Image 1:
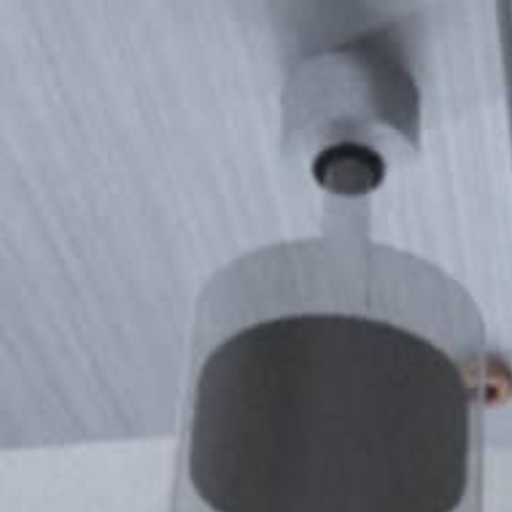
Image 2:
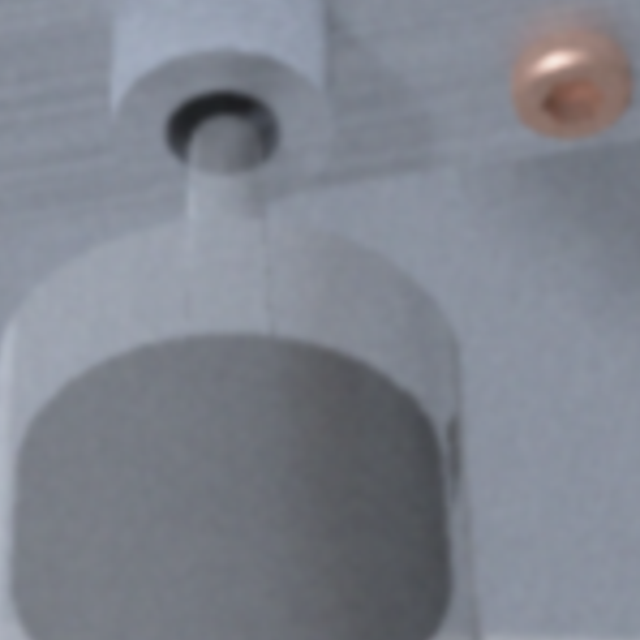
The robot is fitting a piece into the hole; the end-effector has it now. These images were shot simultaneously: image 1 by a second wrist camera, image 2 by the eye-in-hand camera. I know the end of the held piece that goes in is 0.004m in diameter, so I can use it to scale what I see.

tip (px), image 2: x=226, y=141
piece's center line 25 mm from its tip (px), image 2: x=231, y=572
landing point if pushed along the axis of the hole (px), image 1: x=349, y=168
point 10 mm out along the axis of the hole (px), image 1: x=346, y=277
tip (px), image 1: x=349, y=174
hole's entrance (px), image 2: x=223, y=133

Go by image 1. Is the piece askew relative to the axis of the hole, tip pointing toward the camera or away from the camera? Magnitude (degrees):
0°

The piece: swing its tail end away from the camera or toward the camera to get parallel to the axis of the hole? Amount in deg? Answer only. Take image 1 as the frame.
0°
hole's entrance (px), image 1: x=349, y=170
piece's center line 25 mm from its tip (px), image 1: x=328, y=461

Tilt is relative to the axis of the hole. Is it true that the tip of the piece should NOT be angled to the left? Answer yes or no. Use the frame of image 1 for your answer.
no

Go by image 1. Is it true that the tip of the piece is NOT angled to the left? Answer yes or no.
yes
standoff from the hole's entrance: 0.5 mm
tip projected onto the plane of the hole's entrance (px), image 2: x=226, y=133
